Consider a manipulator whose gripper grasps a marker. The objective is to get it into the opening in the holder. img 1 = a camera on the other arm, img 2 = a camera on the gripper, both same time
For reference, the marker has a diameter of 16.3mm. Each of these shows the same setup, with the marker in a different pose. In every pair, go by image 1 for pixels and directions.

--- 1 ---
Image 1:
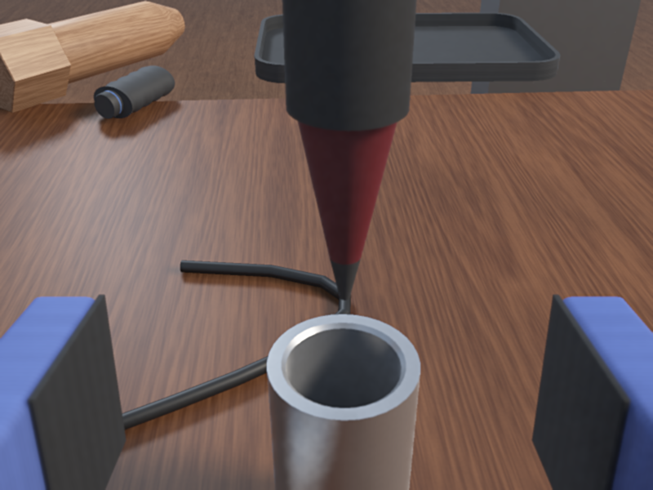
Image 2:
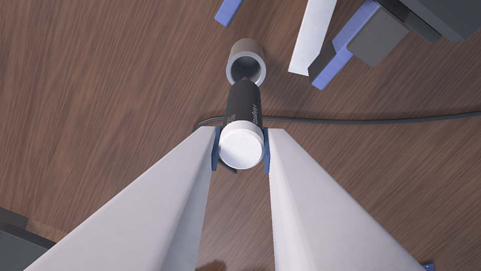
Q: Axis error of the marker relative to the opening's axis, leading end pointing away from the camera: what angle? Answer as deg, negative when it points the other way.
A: 0
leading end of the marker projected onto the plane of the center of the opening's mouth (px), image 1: [343, 362]

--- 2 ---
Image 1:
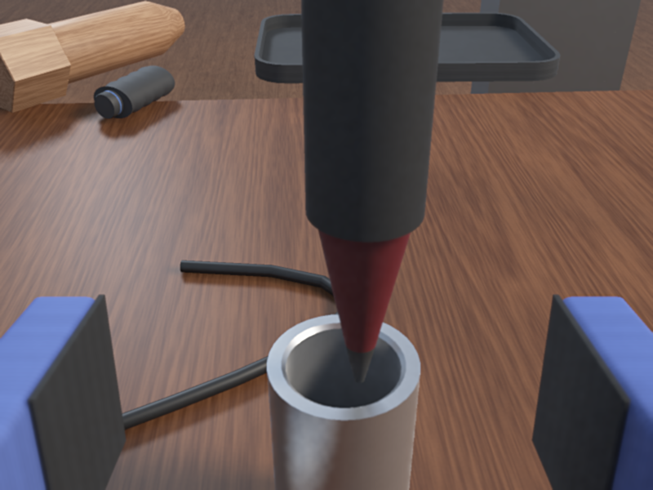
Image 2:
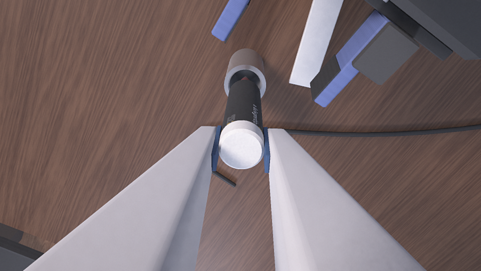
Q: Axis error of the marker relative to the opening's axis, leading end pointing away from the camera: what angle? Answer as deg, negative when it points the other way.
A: 0
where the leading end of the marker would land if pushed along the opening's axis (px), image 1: [359, 381]

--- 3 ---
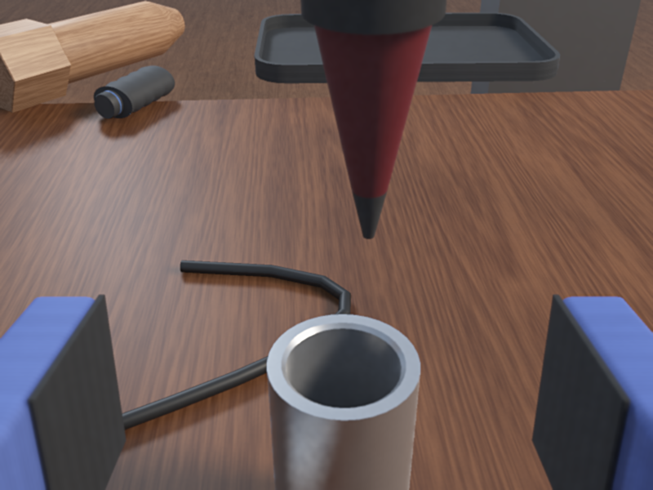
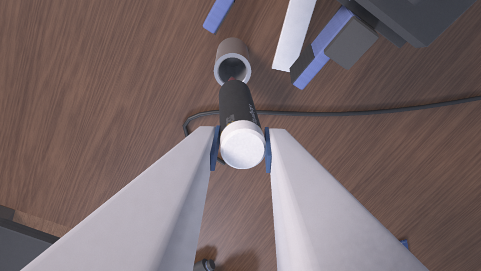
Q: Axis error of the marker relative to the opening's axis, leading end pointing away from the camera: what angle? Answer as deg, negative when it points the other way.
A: +4
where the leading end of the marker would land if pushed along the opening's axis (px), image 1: [363, 380]

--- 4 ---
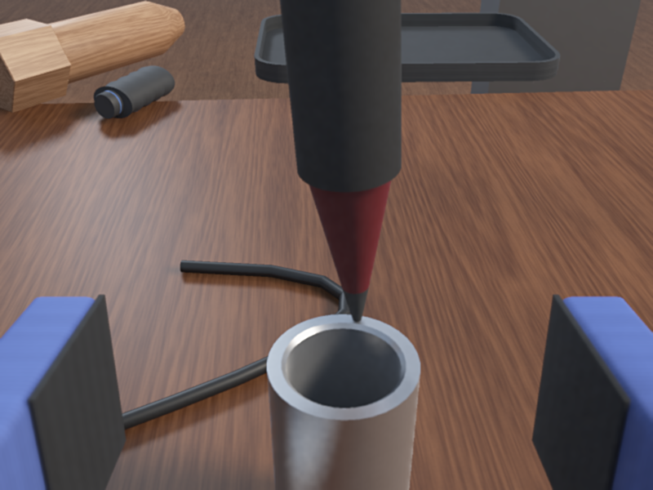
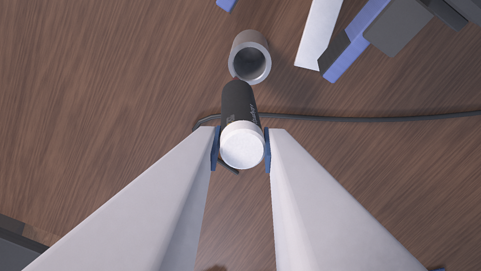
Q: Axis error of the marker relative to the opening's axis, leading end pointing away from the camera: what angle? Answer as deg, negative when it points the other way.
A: +2
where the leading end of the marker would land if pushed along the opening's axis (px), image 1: [357, 320]

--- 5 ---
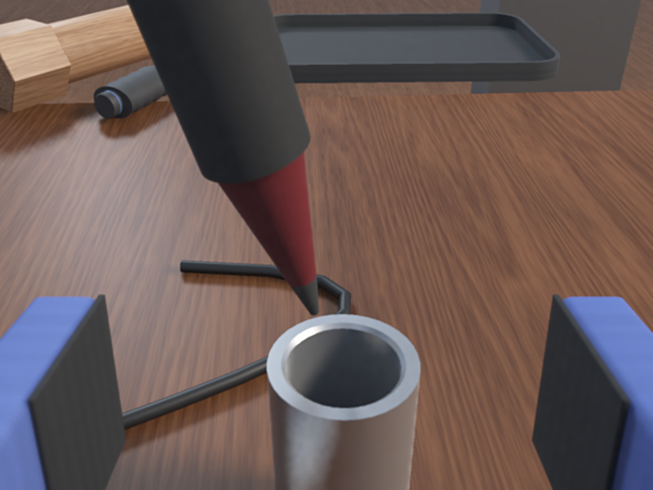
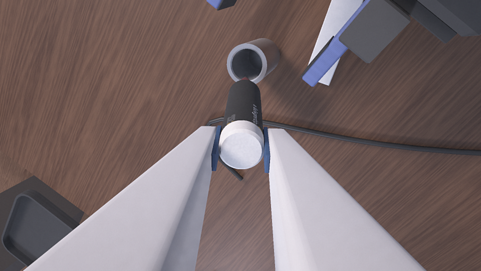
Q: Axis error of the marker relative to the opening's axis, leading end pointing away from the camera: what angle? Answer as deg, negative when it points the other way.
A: +4
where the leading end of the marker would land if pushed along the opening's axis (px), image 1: [315, 345]

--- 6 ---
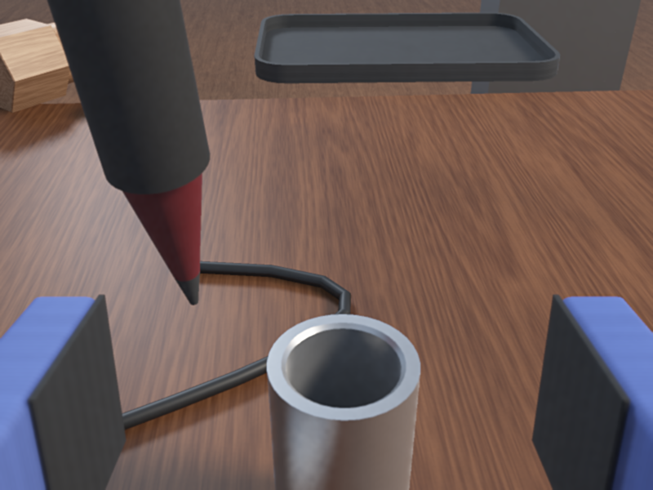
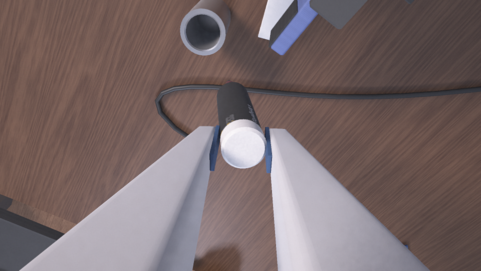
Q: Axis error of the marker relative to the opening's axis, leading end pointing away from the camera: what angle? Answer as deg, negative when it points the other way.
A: +9
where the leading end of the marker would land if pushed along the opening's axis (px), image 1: [194, 306]
